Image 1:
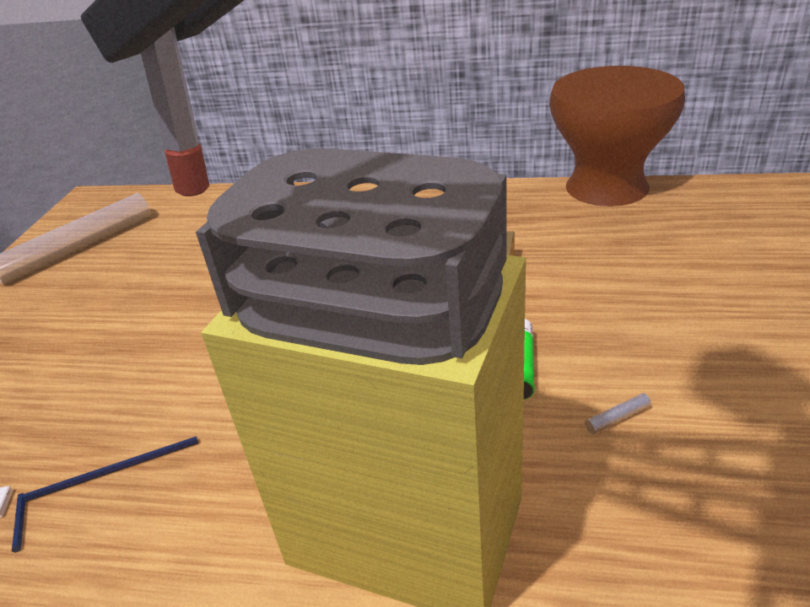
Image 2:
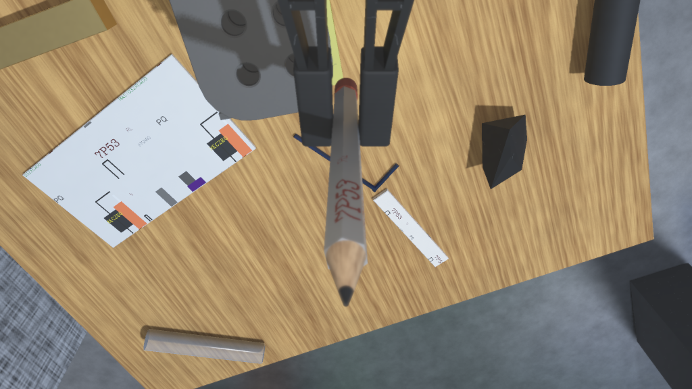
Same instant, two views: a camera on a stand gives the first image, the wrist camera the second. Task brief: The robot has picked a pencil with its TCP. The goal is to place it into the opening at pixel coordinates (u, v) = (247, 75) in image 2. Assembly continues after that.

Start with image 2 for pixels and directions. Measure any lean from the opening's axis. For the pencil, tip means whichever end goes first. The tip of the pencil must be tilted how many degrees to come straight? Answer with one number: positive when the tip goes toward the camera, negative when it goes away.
+2°
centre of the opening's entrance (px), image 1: (301, 177)
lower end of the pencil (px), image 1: (192, 190)
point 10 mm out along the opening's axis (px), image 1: (295, 146)
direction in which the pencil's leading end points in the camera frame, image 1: [0.03, 0.81, 0.58]
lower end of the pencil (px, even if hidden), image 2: (345, 88)
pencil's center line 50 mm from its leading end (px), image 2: (345, 137)
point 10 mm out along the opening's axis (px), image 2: (244, 83)
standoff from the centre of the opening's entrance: 15.0 mm
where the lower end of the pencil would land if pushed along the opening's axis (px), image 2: (343, 76)
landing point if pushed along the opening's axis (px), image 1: (208, 240)
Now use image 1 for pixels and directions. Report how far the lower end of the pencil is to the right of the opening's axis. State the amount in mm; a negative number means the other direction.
-29.4
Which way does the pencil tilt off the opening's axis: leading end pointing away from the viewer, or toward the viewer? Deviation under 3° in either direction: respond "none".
none
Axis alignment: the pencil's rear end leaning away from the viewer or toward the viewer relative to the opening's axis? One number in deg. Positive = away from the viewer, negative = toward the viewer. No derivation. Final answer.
0
